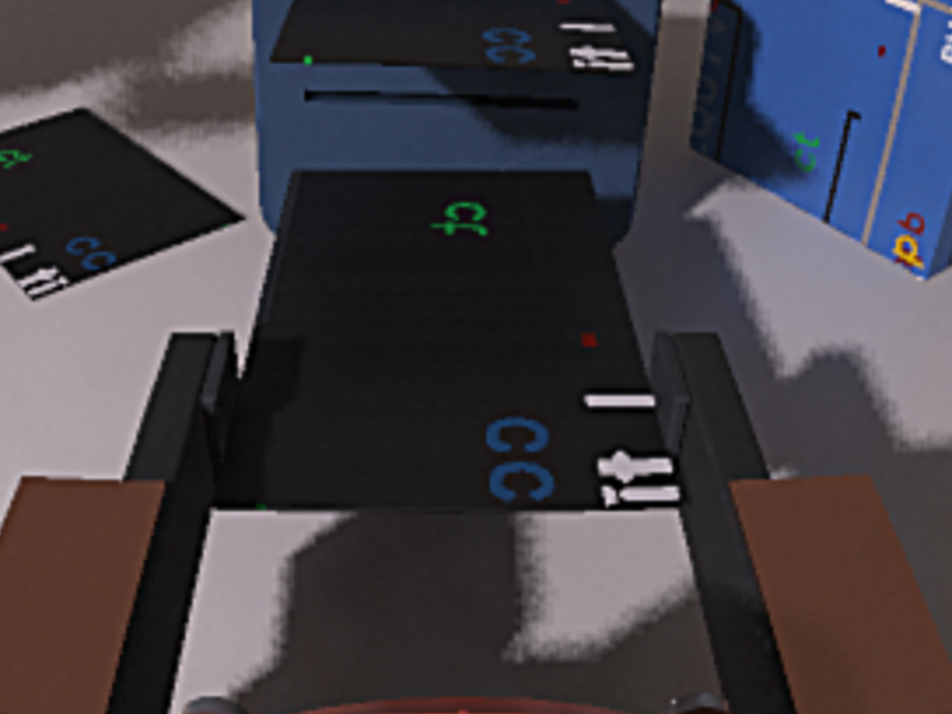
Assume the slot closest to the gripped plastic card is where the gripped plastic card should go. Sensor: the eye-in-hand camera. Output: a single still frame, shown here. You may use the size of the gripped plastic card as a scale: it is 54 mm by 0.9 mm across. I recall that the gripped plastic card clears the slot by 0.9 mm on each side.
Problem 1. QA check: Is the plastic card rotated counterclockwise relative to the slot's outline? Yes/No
Yes
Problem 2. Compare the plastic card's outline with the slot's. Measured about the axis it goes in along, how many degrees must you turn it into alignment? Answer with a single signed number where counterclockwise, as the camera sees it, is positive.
-2 degrees
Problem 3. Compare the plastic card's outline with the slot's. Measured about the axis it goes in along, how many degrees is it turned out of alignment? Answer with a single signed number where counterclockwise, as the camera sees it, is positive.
+2 degrees
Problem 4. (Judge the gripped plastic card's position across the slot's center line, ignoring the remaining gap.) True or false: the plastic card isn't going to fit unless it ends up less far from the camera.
True
